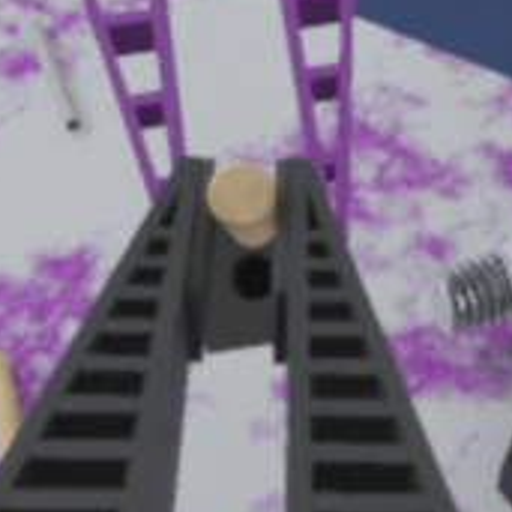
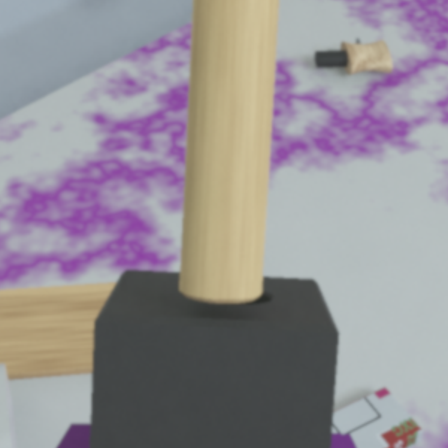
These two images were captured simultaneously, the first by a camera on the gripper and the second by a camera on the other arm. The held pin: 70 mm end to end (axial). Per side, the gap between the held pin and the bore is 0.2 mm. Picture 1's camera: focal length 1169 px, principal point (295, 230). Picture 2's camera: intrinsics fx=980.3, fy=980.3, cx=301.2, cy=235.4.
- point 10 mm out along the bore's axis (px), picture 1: (252, 276)
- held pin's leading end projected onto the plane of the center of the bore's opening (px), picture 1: (253, 223)
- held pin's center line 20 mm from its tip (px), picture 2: (229, 122)
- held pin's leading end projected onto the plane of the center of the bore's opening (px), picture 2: (219, 314)
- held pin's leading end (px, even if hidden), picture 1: (253, 223)
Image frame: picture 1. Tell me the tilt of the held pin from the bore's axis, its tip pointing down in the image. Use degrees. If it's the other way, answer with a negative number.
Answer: 0
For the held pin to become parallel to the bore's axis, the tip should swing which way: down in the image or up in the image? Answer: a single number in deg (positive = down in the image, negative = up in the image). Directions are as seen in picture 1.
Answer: 0
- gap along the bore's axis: 2.3 mm
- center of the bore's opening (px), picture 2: (233, 295)
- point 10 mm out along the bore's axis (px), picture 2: (237, 217)
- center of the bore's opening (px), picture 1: (254, 277)
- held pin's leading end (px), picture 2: (220, 294)
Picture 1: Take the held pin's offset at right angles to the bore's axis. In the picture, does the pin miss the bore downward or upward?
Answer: It misses upward in the picture.
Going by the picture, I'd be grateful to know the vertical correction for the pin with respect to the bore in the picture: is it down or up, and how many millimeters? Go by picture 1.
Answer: Down, 10.9 mm
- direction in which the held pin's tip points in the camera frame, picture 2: [-0.07, 0.99, 0.15]
